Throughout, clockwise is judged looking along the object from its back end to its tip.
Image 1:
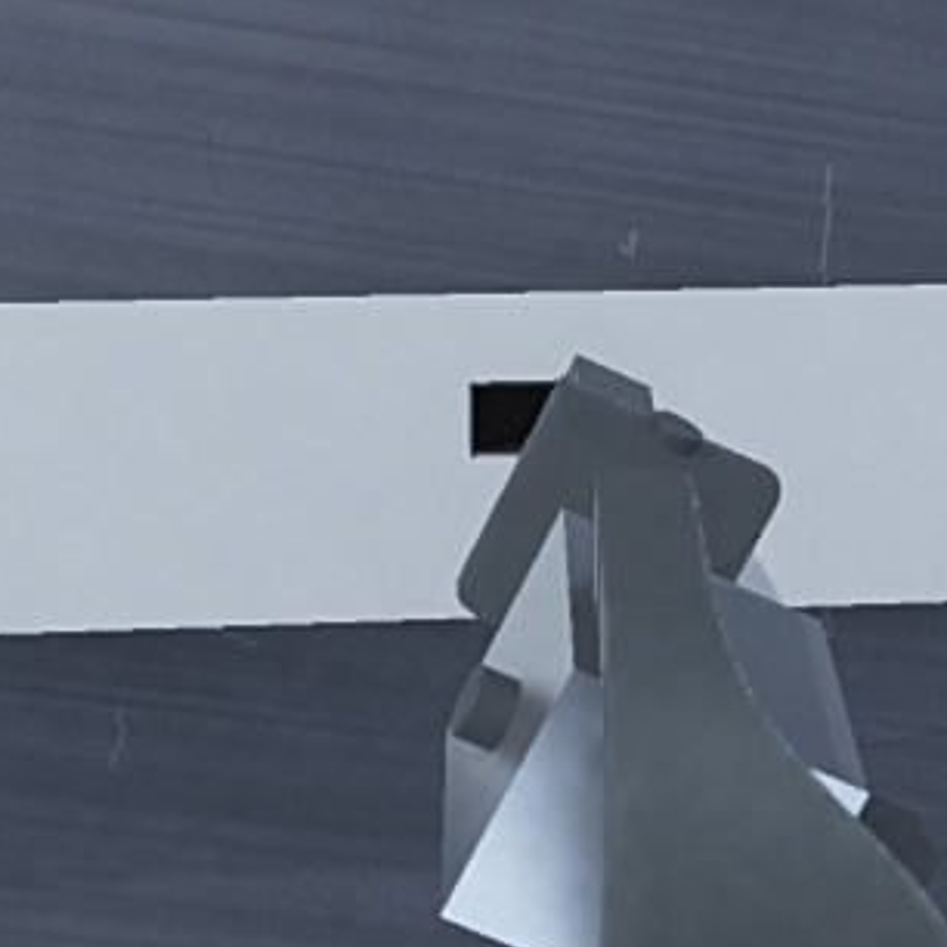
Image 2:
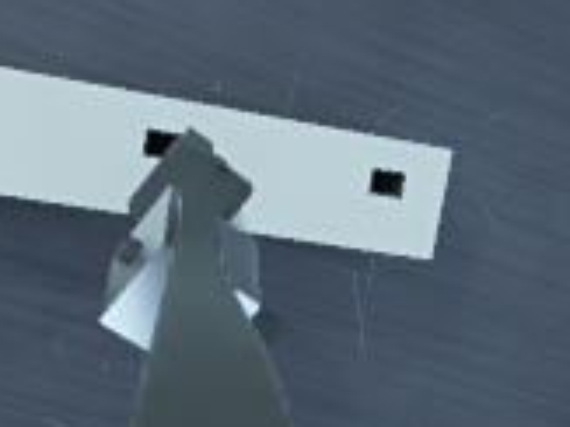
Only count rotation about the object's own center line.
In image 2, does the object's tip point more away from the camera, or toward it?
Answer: away
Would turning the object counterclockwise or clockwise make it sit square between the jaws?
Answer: counterclockwise
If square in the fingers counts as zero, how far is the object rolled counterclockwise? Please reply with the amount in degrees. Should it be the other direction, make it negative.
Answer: -26
